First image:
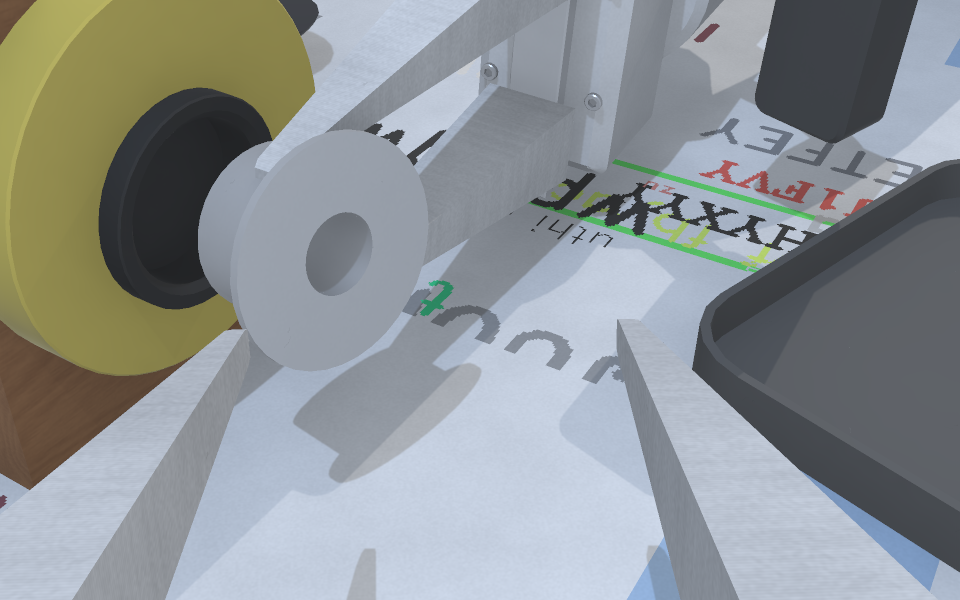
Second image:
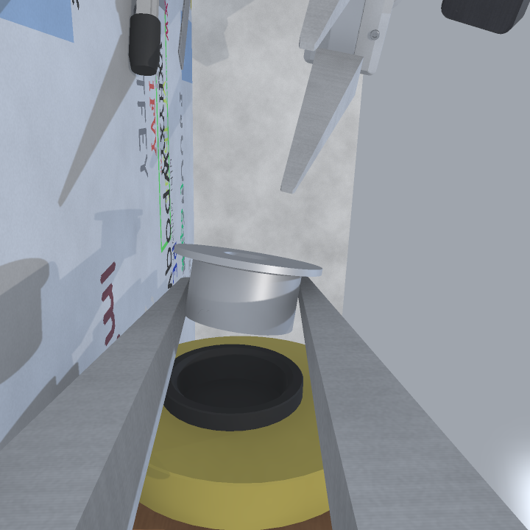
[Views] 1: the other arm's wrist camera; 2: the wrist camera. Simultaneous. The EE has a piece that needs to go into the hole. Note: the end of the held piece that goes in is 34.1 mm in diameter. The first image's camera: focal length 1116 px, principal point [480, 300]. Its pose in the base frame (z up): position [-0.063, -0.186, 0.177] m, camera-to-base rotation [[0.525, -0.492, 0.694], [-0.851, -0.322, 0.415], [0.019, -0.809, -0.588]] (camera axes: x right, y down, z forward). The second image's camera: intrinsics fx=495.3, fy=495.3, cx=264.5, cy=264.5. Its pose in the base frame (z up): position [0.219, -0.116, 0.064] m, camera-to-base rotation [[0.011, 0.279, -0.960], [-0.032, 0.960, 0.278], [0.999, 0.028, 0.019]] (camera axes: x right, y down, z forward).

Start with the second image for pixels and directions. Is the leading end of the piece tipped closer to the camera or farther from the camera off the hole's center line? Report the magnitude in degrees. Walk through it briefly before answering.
If it were straight, the piece would be seen about 67° from end-on
It's seen about 78° from end-on
Its rear end leans 78 - 67 = 11° farther from the camera, so its leading end points closer to the camera
Answer: 11 deg closer

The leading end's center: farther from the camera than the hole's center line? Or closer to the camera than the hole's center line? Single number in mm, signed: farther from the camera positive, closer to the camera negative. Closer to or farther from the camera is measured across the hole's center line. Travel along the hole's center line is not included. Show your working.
The second image: leading end at [238, 320], hole at [232, 374]
The first image: leading end at [271, 225], hole at [204, 204]
Let g be the gap along the axis, d the offset away from the second image's camera, and s the offset to the right in the second image
s ≈ 1.7 mm
In the second image it looks 16.5 mm out along the axis: 0.88 g + 0.48 d = 16.5
In the first image it looks 13.3 mm out along the axis: 0.78 g - 0.46 d - 0.43 s = 13.3
Solving: g = 18.4 mm, d = 0.7 mm
Answer: 0.7

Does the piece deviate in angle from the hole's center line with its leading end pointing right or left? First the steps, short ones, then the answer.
Leading end at [238, 320]
20 mm back along its center line: [248, 257]
If it were straight, that would be at [240, 259]
The difference has a component of 9.0 px right
At about 3.26 px/mm, that's 9.0 / 3.26 = 2.8 mm
Its rear end leans asin(2.8 / 20) = 8° that way, so its leading end points left
Answer: Left
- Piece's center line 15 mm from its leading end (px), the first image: [320, 246]
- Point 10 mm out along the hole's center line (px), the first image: [242, 218]
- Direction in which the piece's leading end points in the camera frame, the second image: [-0.16, 0.98, 0.09]
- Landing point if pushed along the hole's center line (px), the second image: [237, 373]
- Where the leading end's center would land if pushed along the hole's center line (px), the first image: [201, 198]

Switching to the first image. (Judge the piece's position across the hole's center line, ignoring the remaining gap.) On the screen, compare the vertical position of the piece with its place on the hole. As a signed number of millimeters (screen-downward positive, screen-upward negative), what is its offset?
-0.8 mm

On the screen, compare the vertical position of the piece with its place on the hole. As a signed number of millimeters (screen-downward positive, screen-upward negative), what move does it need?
+0.8 mm
